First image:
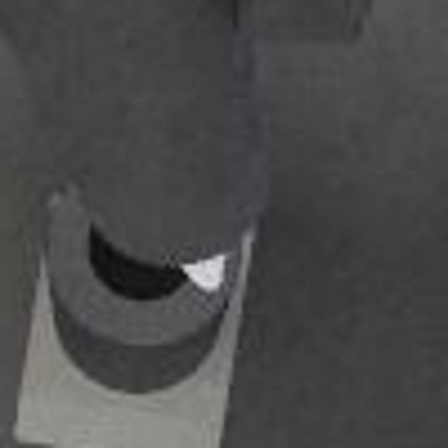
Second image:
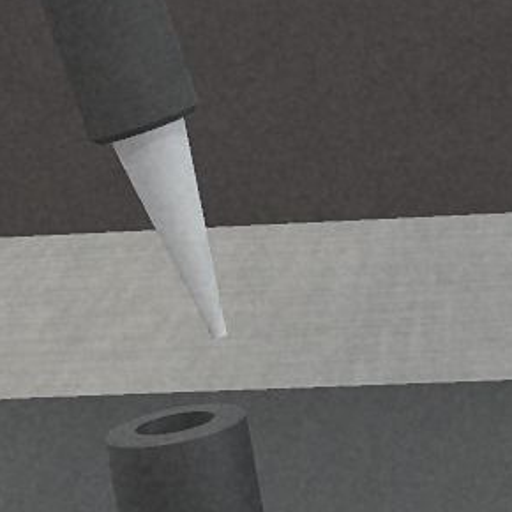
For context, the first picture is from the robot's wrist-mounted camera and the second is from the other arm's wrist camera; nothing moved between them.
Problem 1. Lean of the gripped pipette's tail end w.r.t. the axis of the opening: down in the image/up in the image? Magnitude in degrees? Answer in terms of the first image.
5 deg up

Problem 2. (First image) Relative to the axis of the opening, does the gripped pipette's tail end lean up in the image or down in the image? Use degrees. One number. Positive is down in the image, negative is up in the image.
-5

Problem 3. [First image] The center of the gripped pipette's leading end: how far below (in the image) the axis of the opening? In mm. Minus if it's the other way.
5.3

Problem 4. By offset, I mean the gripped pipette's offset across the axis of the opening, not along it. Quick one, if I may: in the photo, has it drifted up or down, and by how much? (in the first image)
Down, 5.3 mm

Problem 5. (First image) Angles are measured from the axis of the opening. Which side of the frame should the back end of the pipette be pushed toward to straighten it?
Right

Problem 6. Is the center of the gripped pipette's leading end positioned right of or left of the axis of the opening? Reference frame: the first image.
Right

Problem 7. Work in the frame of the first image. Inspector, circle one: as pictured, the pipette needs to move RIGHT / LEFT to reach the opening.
Left
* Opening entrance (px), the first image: (143, 246)
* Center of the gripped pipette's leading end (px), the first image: (209, 279)
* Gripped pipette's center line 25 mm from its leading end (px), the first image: (183, 197)
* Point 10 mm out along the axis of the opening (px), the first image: (145, 224)
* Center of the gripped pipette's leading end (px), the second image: (219, 336)
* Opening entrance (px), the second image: (175, 423)
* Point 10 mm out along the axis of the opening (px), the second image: (162, 351)
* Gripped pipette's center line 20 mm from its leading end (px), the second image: (172, 200)
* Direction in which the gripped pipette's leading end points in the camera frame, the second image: [0.32, 0.94, 0.10]
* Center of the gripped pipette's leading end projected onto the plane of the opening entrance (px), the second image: (232, 410)
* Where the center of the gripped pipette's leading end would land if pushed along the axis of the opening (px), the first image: (204, 299)
